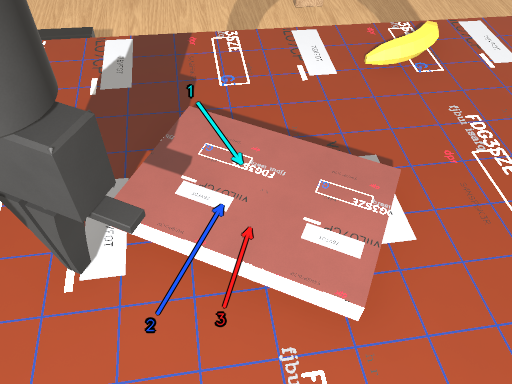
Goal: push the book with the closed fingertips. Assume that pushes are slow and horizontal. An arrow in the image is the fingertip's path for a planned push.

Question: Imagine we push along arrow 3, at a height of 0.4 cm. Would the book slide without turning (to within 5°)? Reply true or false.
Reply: true
